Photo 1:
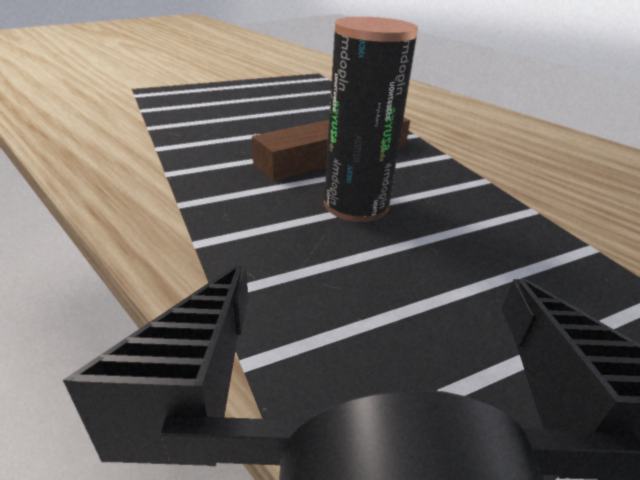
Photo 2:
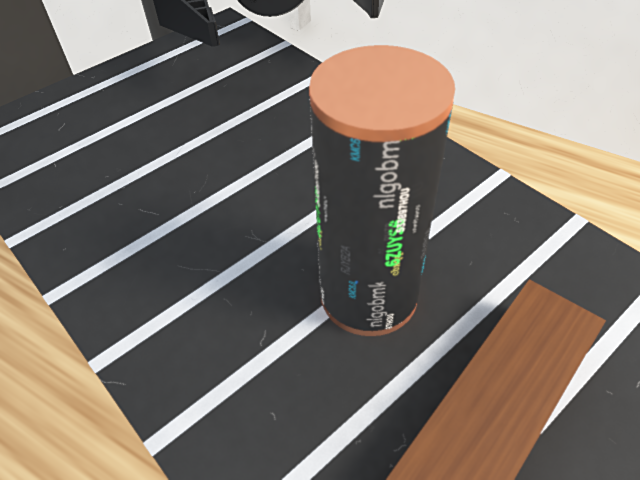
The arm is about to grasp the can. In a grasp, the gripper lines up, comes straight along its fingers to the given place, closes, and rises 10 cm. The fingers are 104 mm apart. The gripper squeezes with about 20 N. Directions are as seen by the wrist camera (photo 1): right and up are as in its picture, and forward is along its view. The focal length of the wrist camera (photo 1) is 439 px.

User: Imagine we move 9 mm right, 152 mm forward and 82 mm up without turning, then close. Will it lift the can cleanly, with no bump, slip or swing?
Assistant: Yes

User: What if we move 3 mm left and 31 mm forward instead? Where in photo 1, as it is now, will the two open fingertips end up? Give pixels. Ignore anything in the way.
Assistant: [251, 276] and [472, 286]

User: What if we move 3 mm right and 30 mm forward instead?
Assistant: [264, 276] and [486, 286]

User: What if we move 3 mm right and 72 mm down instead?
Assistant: [256, 464] and [515, 473]

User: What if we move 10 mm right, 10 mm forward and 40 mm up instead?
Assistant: [276, 184] and [521, 196]
